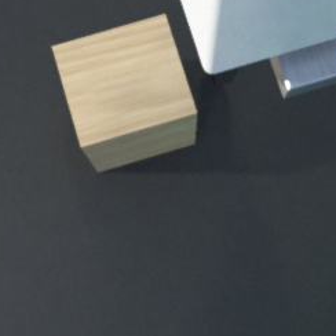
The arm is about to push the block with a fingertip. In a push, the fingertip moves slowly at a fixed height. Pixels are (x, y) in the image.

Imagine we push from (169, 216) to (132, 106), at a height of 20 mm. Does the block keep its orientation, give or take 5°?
Yes.
